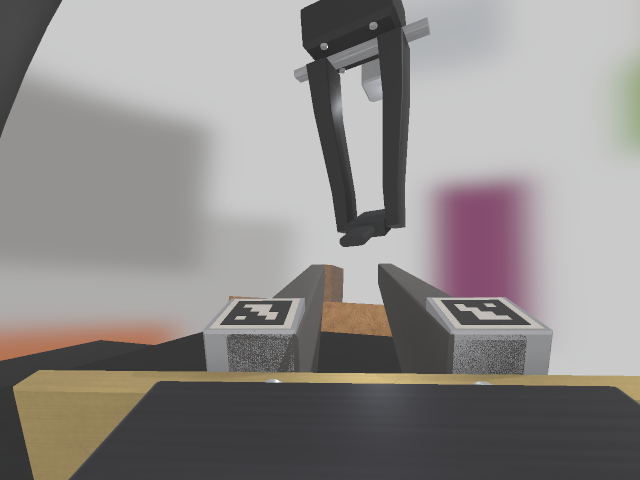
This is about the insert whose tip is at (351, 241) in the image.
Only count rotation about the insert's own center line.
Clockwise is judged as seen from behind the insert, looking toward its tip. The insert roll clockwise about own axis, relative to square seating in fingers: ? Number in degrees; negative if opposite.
0
